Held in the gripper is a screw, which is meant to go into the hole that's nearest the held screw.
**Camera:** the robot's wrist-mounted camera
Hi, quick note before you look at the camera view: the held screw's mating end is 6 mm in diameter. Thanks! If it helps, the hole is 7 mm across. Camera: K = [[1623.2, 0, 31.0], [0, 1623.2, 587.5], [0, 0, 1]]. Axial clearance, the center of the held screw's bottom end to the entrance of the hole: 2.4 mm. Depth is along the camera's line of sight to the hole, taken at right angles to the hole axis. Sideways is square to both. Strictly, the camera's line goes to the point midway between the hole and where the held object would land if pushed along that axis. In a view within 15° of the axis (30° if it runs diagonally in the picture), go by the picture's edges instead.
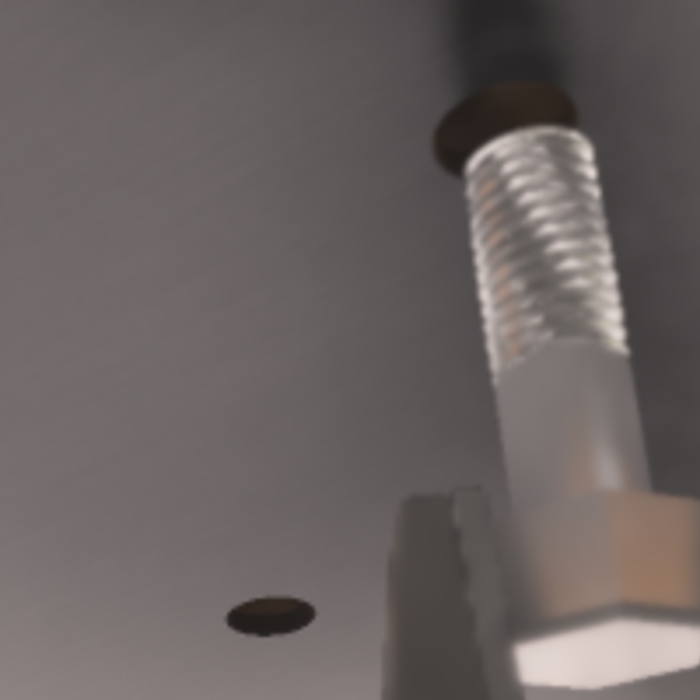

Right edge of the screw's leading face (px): (590, 146)
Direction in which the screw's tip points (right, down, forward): [-0.03, -0.93, 0.36]

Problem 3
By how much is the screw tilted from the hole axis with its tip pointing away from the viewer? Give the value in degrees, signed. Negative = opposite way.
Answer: -6.3

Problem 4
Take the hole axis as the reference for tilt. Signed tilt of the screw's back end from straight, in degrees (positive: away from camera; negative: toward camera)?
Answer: +6.3°
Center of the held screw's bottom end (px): (527, 161)

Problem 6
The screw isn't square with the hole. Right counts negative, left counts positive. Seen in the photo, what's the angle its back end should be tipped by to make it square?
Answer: -1.5°
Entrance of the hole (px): (504, 134)
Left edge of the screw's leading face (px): (465, 176)
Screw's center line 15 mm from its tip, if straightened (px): (578, 425)

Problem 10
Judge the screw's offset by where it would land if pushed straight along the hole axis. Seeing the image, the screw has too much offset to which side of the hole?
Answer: The right
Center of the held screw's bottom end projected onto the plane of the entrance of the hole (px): (519, 123)
